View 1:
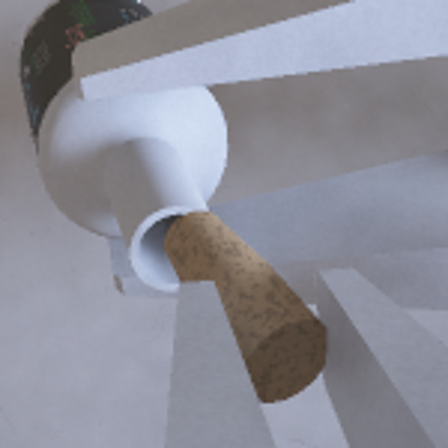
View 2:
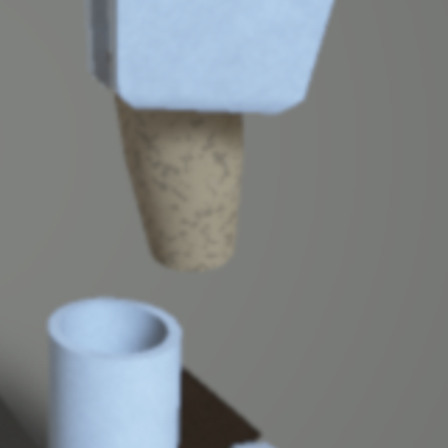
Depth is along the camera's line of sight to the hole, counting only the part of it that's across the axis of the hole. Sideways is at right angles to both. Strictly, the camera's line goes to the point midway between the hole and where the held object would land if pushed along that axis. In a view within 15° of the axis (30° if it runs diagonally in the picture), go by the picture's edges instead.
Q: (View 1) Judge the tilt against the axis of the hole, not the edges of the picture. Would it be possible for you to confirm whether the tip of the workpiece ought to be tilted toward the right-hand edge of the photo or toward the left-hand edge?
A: It ought to be tilted toward the right-hand edge.
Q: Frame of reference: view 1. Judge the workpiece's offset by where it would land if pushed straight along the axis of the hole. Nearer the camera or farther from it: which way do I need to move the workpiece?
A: Farther from it.
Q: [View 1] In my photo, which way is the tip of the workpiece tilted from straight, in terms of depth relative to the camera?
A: Toward the camera
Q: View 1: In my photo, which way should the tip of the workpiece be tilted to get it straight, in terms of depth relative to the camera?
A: Away from the camera
